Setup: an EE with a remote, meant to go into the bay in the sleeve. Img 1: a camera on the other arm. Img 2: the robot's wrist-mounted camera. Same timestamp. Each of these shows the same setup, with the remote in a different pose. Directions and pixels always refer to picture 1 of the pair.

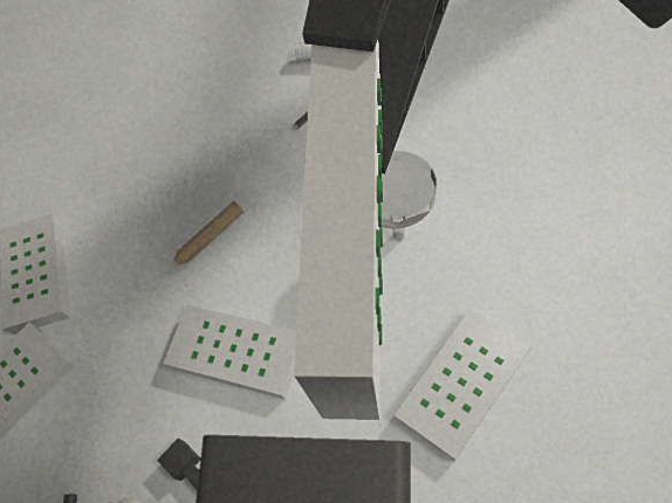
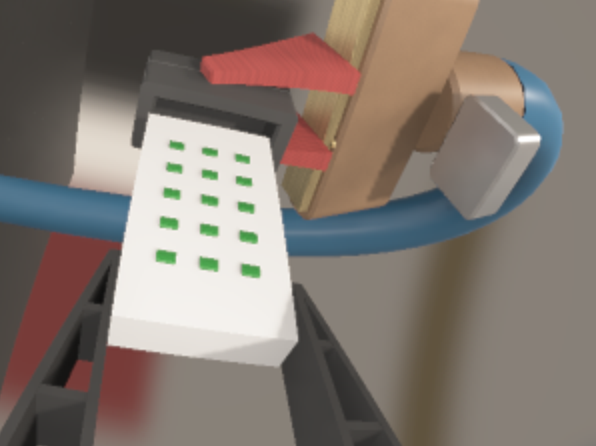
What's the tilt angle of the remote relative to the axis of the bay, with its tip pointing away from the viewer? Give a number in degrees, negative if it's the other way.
0
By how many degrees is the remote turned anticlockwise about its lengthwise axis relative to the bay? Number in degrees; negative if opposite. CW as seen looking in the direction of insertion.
0
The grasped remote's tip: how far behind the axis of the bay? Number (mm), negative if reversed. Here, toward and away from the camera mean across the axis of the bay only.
3.0
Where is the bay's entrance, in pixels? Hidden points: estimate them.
(326, 459)
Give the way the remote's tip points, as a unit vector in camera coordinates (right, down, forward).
[-0.04, 0.93, -0.36]

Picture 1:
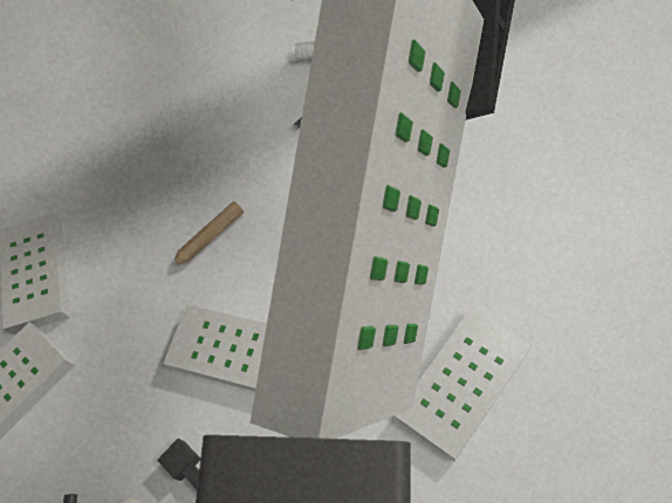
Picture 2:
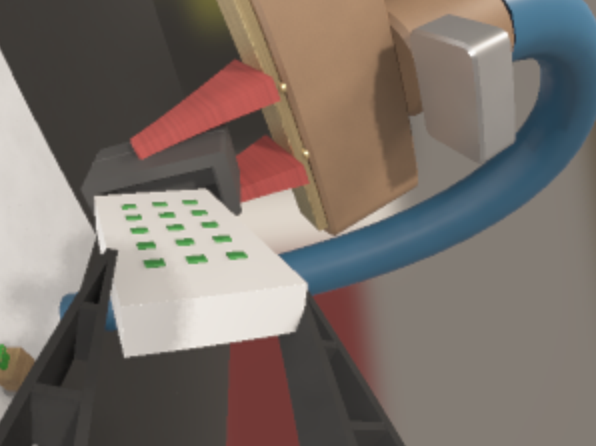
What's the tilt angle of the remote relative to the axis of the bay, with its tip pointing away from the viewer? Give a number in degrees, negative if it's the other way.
24
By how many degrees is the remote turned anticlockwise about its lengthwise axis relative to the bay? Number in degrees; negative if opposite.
-19
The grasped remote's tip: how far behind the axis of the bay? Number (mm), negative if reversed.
1.6
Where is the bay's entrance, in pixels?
(326, 459)
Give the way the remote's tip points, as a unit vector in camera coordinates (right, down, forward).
[-0.17, 0.98, 0.05]

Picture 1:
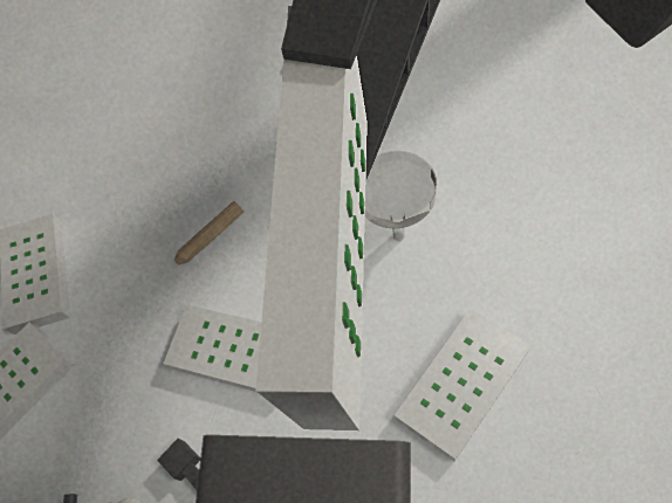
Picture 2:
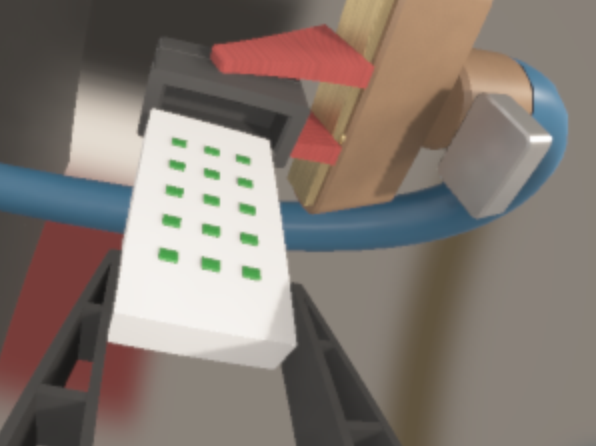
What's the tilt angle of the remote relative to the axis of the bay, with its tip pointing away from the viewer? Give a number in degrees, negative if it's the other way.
0
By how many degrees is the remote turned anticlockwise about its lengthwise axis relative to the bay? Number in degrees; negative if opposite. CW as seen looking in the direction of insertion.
-2
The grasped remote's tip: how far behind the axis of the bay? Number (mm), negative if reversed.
5.7
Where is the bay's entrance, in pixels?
(326, 459)
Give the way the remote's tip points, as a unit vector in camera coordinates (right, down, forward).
[-0.05, 0.93, -0.36]

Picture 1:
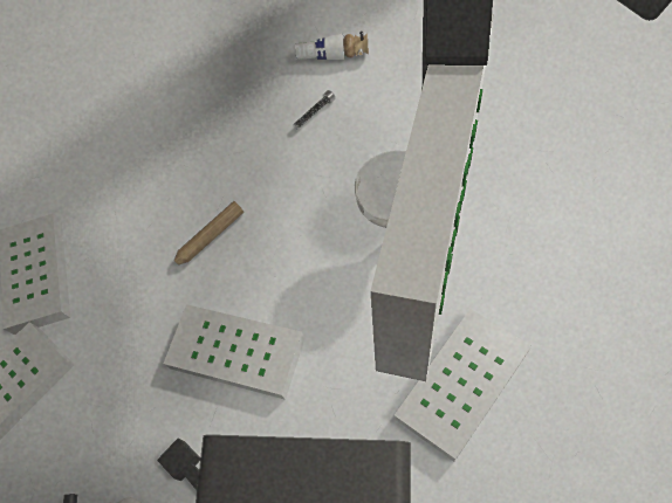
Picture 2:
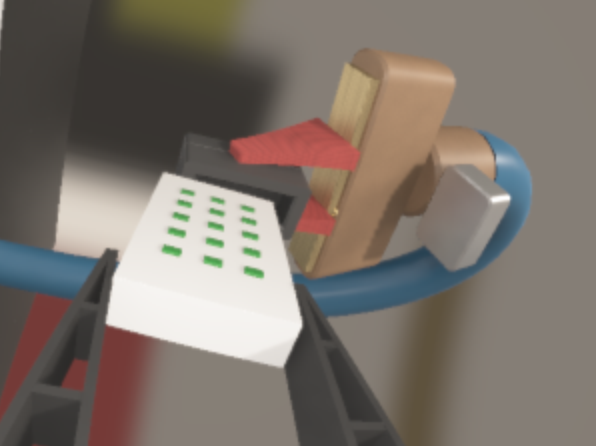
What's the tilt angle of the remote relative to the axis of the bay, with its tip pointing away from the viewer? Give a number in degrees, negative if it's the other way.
-7
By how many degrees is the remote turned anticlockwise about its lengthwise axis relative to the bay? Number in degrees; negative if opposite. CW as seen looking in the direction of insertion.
0
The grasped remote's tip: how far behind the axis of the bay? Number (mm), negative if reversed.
17.6
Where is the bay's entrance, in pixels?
(326, 459)
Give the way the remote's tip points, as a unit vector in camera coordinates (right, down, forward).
[-0.26, 0.86, -0.45]

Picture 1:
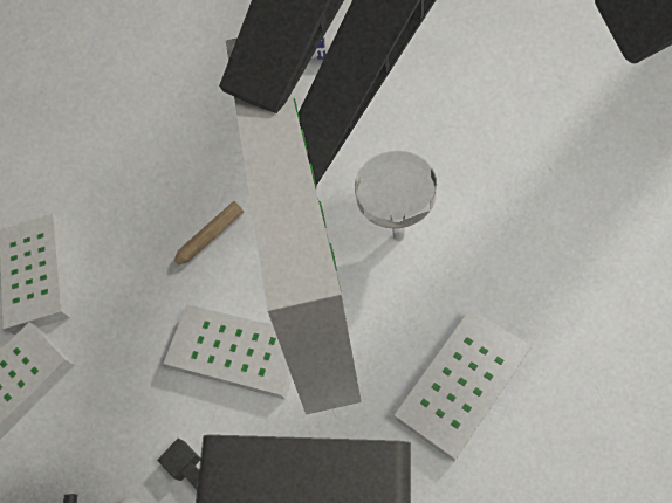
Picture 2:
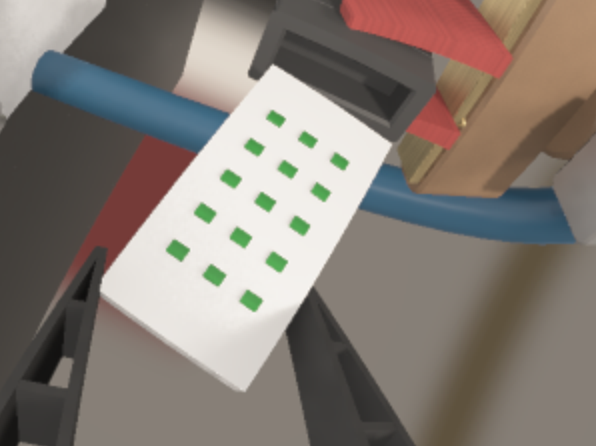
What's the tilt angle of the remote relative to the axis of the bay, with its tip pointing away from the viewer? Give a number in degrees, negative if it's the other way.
-16
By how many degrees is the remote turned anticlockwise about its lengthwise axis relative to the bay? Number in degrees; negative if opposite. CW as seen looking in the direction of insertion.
0
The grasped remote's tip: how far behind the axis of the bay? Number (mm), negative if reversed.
2.6
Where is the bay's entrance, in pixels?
(326, 459)
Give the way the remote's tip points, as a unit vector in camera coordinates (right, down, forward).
[0.18, 0.78, -0.59]

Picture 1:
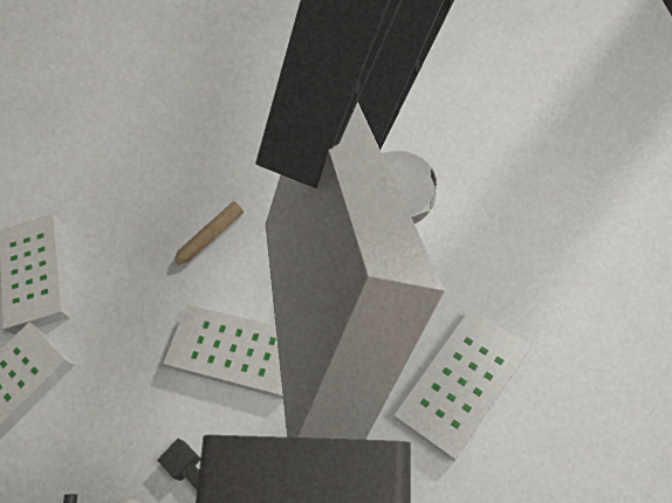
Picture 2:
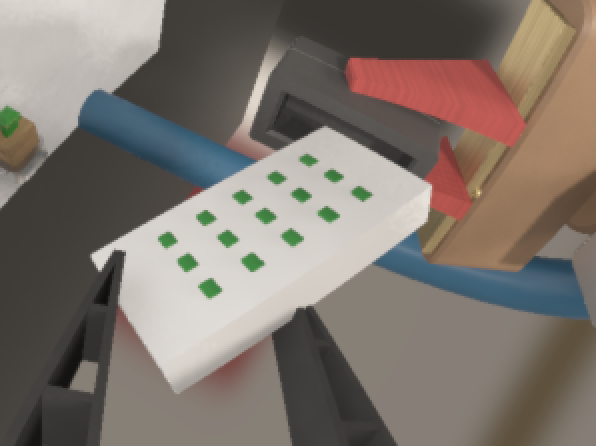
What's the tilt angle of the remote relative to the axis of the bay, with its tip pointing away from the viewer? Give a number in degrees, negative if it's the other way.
-32
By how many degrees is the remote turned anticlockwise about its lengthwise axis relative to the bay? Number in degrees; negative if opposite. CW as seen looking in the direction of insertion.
26
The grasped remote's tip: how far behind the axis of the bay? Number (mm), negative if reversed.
-12.5
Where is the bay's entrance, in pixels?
(326, 459)
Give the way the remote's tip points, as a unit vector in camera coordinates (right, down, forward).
[0.12, 0.60, -0.79]
